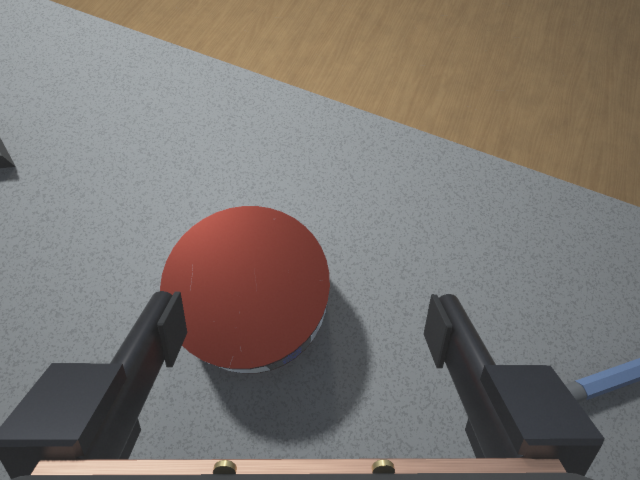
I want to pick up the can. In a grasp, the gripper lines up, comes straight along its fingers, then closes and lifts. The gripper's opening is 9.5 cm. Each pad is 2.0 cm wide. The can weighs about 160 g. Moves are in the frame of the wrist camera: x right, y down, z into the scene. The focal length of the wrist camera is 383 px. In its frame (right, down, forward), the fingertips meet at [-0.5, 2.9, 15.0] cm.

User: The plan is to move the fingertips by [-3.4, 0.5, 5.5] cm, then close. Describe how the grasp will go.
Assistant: It's held firmly, and lifts cleanly.

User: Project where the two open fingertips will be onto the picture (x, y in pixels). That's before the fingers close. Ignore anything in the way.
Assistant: [157, 301] and [335, 303]

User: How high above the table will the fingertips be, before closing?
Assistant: 1.9 cm

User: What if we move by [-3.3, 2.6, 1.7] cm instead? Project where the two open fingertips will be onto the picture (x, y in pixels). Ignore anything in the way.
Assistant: [123, 364] and [341, 365]

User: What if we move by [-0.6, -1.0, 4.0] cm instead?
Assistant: [200, 275] and [392, 278]

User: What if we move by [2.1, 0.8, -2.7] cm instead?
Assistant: [222, 354] and [515, 356]
